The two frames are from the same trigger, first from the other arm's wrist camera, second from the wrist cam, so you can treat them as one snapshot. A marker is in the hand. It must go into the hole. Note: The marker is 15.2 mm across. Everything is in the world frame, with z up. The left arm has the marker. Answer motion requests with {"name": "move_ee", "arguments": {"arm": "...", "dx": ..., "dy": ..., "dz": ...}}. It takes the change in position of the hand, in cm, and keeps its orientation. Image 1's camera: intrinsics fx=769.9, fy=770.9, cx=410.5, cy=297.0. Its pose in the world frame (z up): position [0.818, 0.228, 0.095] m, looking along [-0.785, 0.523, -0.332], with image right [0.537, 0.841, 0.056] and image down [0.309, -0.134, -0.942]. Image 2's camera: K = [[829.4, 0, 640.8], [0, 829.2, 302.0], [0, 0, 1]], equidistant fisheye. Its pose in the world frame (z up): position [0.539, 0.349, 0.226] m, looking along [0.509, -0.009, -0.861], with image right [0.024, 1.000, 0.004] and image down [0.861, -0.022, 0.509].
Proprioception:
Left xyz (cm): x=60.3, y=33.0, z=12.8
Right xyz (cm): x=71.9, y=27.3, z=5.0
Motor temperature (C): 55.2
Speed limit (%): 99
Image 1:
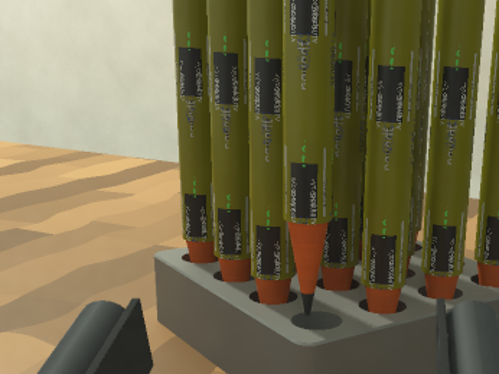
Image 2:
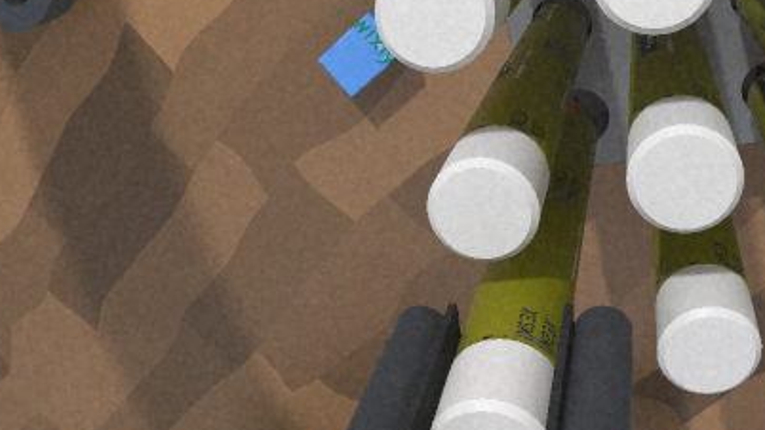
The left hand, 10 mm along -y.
{"name": "move_ee", "arguments": {"arm": "left", "dx": 0.0, "dy": -1.0, "dz": 0.0}}
